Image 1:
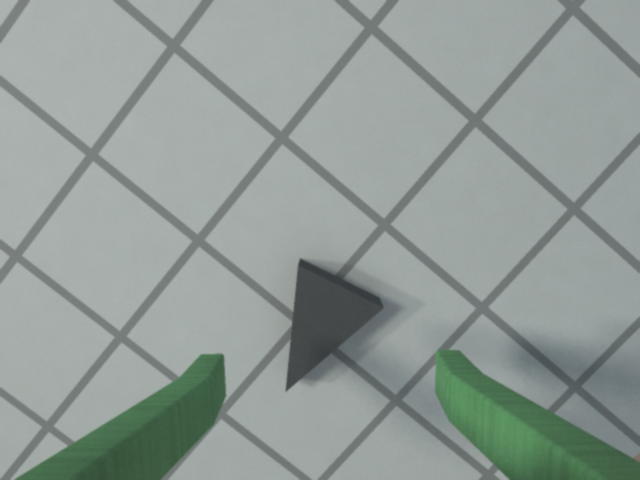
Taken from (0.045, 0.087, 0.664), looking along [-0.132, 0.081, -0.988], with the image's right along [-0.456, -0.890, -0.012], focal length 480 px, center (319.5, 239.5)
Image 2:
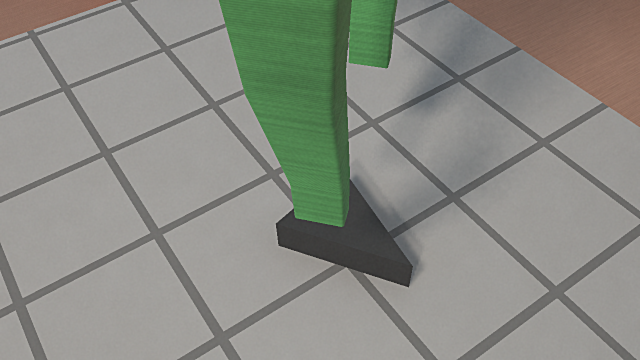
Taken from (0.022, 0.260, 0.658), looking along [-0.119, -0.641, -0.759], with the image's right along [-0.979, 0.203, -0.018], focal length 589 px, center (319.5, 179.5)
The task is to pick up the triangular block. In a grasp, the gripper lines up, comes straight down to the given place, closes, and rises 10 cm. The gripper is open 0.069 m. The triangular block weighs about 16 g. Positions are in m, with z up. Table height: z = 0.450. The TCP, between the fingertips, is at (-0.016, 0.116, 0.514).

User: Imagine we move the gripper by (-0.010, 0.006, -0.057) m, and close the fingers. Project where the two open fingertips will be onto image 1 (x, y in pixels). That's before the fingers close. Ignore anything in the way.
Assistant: (250, 346) and (403, 343)

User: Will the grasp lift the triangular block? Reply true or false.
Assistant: true
